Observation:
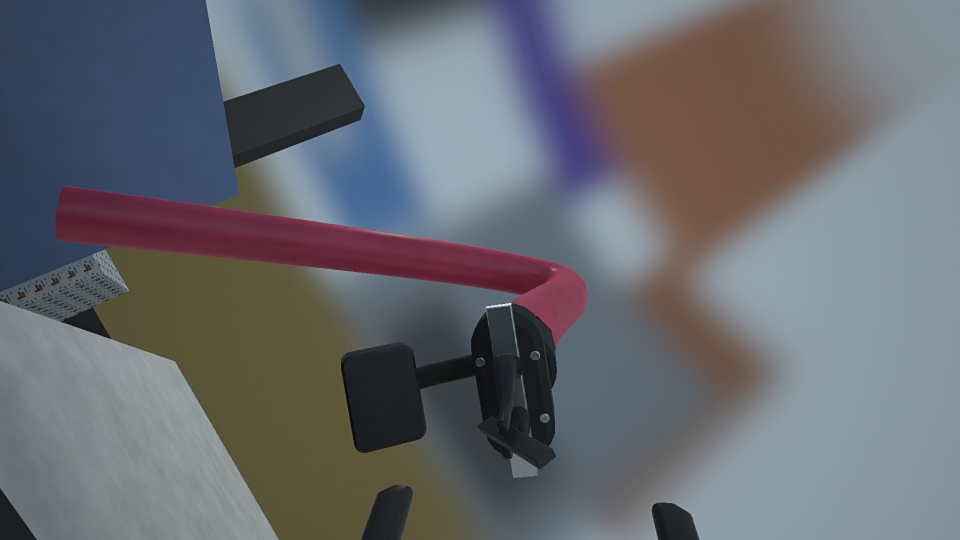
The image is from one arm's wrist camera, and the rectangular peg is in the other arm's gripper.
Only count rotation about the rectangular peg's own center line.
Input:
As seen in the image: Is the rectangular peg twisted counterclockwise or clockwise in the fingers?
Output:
counterclockwise
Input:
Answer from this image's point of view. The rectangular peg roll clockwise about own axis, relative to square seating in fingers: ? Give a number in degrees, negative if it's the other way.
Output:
-16.5
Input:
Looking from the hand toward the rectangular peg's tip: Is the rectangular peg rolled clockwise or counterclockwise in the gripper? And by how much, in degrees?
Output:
16.5° clockwise
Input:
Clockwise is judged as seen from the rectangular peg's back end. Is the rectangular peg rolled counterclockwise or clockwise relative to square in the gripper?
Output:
clockwise
